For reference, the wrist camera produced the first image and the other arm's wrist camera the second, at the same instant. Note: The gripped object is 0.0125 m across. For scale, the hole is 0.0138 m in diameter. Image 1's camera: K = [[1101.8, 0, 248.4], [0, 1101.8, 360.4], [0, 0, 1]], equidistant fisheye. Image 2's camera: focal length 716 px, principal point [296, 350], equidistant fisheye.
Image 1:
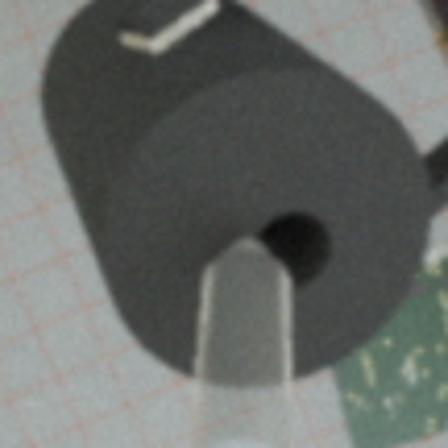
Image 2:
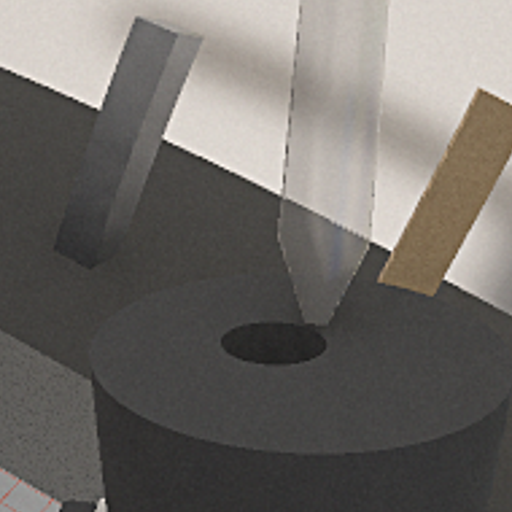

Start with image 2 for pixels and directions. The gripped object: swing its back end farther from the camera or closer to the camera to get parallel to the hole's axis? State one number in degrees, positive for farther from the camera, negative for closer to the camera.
-18

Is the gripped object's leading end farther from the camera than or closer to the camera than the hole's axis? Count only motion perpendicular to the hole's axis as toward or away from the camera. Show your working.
Image 2: tip at [316, 323], hole at [273, 342]
Image 1: tip at [247, 246], hole at [291, 251]
Let g be the gap along the axis, d the offset away from image 2's camera, and s the offset to the right in image 2
s ≈ 5.5 mm
In image 2 it looks 2.7 mm out along the axis: 0.92 g + 0.4 d - 0.01 s = 2.7
In image 1 it looks -5.0 mm across the axis (right is positive): -1.0 d + 0.1 s = -5.0
Solving: g = 0.6 mm, d = 5.6 mm
Final answer: farther

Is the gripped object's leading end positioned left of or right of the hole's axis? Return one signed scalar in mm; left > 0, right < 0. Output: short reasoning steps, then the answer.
Tip at [316, 323], hole at [273, 342]
Gap along the axis ≈ 0.6 mm
Pushed straight in, it lands at [316, 327]
Its miss has a component of 41.6 px right
Scale that way ≈ 7.51 px/mm
Offset = 41.6 / 7.51 = 5.5 mm
Final answer: -5.5

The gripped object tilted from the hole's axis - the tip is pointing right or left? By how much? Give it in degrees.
left, 3°
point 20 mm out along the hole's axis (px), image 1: [334, 305]
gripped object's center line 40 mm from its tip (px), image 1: [242, 404]
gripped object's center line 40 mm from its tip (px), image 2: [341, 39]
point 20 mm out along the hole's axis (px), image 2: [278, 189]
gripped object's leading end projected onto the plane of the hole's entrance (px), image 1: [246, 244]

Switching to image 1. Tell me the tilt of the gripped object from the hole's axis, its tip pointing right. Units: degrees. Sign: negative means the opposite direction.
17

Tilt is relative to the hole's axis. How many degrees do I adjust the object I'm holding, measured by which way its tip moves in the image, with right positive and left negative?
-17°
